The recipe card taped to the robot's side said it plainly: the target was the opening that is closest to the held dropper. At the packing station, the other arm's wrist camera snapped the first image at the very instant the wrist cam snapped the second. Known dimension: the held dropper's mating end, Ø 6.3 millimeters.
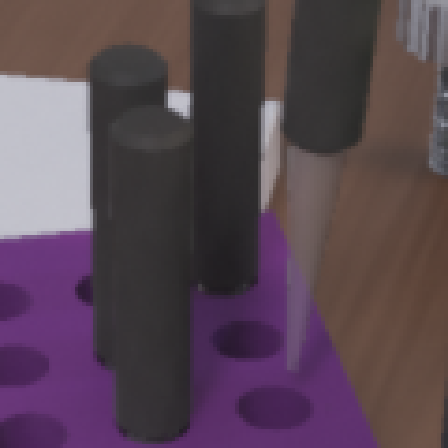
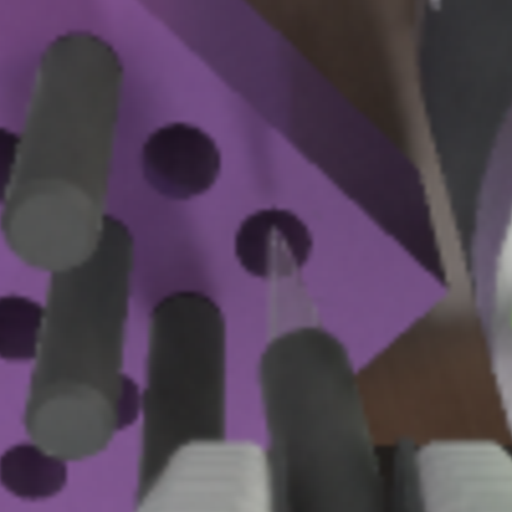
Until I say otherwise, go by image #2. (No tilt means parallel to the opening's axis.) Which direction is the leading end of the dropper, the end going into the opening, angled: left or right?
left
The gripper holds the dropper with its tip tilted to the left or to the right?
The tip is tilted to the left.
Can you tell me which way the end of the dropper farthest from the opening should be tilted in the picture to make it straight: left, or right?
Left
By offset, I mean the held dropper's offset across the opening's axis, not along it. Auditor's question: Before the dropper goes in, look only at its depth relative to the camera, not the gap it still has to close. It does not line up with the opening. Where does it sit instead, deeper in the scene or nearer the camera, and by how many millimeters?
Nearer the camera, 3.1 mm
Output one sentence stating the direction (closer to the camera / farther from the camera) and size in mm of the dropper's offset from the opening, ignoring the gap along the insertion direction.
The dropper is 3.1 mm closer to the camera.
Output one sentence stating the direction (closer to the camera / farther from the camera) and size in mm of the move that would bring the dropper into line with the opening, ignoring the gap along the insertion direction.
Move it 3.1 mm farther from the camera.
